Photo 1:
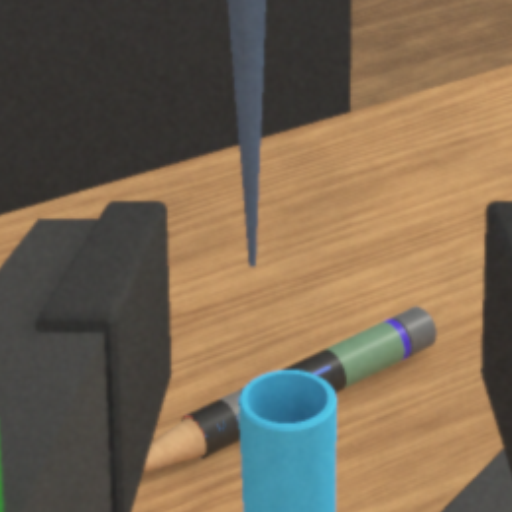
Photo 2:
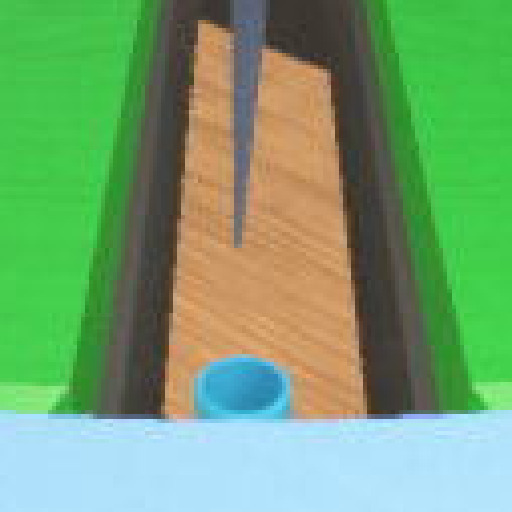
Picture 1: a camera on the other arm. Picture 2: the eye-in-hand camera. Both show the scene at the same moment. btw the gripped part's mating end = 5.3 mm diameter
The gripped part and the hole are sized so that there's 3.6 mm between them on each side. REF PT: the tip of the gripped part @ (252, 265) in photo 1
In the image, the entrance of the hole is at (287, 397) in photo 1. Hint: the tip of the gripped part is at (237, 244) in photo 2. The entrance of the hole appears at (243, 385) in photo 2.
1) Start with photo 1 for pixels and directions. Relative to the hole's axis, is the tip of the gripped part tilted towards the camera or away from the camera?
Towards

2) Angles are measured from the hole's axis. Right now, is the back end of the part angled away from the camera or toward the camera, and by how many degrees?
Away from the camera, 2.0 degrees

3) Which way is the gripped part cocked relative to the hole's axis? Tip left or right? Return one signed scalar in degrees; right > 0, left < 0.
-0.5
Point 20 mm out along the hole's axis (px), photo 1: (285, 289)
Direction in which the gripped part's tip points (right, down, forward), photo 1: [-0.01, 0.85, 0.53]
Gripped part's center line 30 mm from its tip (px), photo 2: (246, 63)
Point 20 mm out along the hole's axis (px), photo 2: (243, 284)
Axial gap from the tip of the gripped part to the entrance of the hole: 23.9 mm
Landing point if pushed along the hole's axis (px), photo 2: (237, 365)
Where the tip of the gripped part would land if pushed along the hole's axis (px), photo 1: (256, 395)
